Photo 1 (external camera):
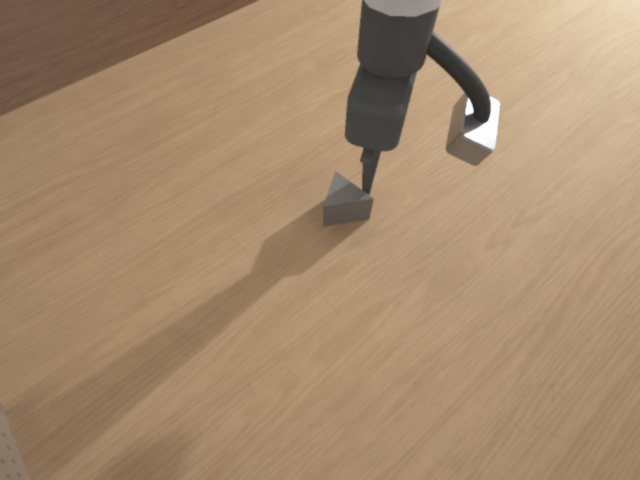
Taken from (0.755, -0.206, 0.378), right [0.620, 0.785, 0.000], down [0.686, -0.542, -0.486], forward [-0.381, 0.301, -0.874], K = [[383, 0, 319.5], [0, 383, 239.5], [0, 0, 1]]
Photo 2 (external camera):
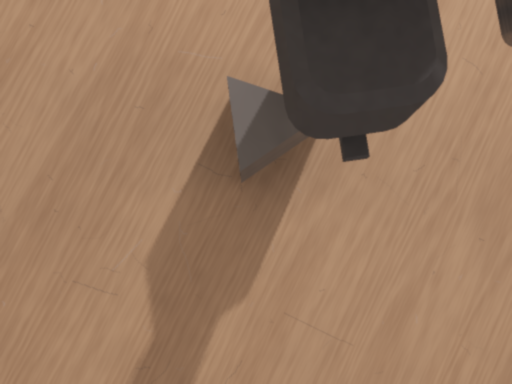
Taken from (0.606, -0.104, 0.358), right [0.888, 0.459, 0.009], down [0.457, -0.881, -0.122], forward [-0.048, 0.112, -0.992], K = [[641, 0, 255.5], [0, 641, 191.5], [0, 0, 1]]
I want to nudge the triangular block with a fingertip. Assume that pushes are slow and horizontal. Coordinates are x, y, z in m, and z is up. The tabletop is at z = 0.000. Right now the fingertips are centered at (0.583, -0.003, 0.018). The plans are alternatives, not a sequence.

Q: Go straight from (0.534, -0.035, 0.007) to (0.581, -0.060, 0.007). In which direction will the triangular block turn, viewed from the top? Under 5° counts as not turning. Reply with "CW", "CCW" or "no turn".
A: CCW

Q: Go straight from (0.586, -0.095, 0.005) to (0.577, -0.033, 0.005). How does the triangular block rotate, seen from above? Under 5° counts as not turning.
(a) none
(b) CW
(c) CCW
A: b

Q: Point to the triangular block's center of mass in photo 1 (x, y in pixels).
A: (343, 202)

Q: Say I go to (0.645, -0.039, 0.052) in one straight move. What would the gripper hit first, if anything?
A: The triangular block

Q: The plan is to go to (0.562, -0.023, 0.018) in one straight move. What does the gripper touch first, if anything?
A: The triangular block

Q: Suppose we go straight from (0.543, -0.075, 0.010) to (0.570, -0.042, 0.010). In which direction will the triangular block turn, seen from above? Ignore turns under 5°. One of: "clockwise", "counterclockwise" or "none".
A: none

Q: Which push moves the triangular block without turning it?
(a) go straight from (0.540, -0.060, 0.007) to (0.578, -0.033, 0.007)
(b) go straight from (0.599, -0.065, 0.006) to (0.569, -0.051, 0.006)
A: (a)

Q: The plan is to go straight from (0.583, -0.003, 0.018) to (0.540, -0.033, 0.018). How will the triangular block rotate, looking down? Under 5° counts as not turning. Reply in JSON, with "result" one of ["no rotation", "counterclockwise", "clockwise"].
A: {"result": "counterclockwise"}

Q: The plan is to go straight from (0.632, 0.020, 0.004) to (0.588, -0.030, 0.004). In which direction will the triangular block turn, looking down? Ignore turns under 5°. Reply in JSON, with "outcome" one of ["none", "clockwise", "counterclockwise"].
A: {"outcome": "clockwise"}

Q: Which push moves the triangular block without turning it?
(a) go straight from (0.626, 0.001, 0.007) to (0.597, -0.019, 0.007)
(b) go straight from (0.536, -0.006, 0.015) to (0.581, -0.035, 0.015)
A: (a)
